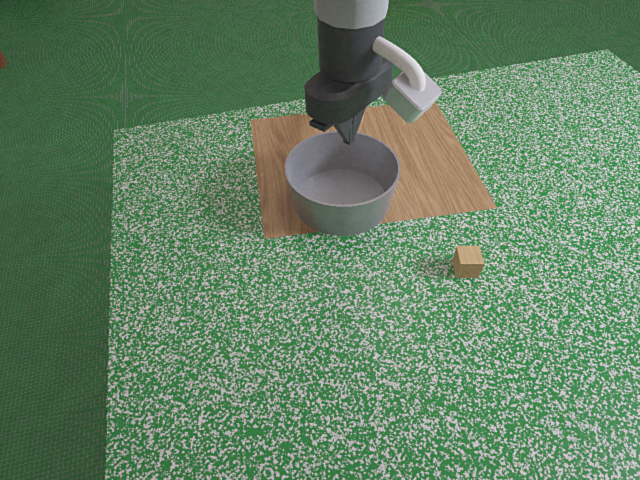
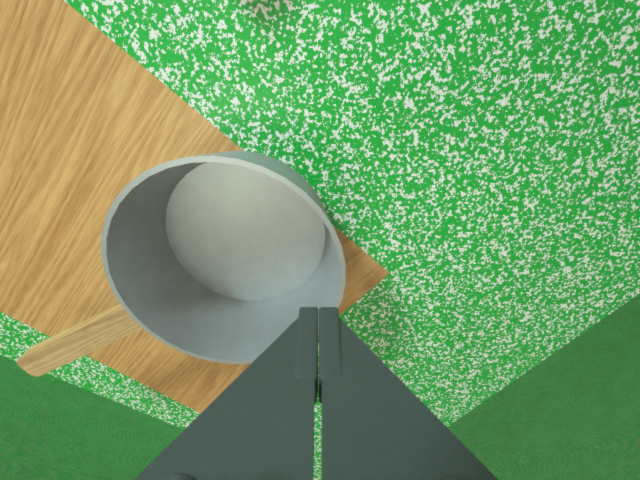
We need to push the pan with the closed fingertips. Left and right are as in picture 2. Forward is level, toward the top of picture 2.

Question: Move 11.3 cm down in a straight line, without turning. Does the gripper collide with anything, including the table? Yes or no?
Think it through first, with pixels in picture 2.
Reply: Path of the gripper's tip: [318, 318] to [319, 197]
Height above the table: 17.6 cm to 6.3 cm
After 10.7 cm, a finger hits the pan at [313, 207].
Answer: Yes
